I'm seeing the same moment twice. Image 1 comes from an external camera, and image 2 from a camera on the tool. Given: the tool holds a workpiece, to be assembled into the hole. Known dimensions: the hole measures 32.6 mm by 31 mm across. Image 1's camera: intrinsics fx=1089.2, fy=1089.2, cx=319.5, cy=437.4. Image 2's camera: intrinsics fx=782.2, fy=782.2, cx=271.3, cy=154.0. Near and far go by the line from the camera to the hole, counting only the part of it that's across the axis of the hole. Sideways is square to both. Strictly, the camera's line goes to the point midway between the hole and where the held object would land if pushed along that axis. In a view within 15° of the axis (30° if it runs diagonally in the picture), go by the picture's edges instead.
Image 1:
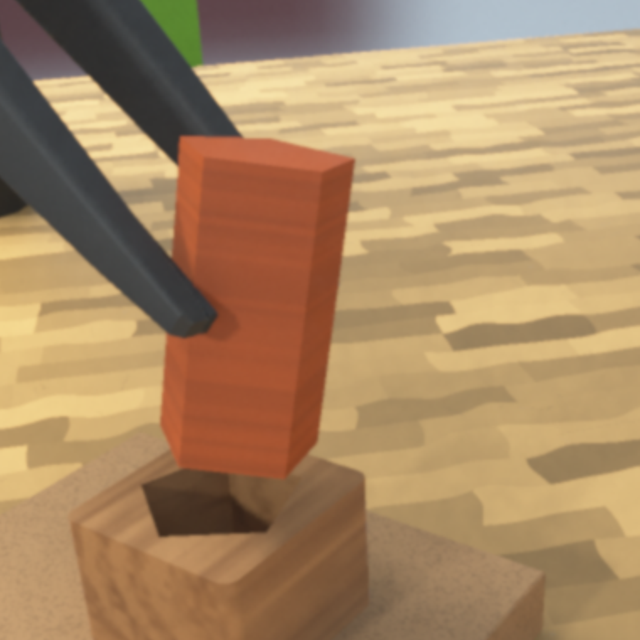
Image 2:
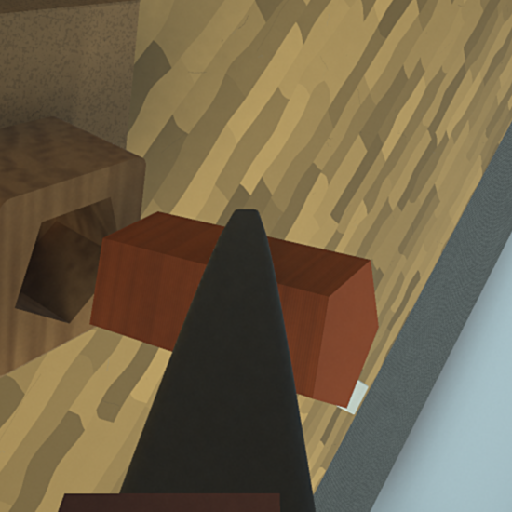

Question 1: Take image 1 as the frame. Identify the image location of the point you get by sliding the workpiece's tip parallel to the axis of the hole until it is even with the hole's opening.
(243, 504)
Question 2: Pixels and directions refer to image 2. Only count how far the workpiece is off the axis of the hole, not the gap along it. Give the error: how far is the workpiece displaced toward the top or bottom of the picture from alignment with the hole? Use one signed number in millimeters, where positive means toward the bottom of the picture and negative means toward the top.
-4.1 mm
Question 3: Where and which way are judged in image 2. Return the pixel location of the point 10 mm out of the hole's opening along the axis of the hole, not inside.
(103, 280)
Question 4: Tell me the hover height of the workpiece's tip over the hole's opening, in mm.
13.4 mm
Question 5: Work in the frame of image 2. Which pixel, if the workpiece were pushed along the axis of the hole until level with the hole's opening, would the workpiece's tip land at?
(94, 253)
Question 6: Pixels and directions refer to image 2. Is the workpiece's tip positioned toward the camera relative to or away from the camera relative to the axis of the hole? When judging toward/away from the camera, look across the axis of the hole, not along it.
Away
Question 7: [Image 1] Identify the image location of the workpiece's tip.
(237, 444)
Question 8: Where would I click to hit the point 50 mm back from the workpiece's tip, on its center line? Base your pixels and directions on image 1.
(264, 176)
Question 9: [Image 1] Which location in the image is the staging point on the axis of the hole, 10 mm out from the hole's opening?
(213, 451)
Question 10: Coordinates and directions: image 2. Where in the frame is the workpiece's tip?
(134, 276)
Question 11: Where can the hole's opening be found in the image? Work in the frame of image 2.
(73, 262)
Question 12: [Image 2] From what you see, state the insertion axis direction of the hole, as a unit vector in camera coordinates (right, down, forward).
[-0.80, -0.34, 0.49]
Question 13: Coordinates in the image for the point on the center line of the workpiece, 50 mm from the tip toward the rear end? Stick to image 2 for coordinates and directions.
(329, 332)
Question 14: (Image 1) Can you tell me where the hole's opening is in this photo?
(219, 495)
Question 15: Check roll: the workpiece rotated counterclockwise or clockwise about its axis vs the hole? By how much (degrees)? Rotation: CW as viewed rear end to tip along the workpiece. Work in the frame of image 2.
0°
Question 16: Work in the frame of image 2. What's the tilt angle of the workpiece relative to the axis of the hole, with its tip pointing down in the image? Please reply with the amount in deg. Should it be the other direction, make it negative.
+11
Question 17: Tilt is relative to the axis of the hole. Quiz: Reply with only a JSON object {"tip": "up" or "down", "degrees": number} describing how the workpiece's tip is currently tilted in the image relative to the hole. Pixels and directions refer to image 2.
{"tip": "down", "degrees": 11}
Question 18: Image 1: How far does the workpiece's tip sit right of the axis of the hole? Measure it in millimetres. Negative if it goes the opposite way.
+4.5
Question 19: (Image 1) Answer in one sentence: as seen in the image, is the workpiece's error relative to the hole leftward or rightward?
Its error is rightward.
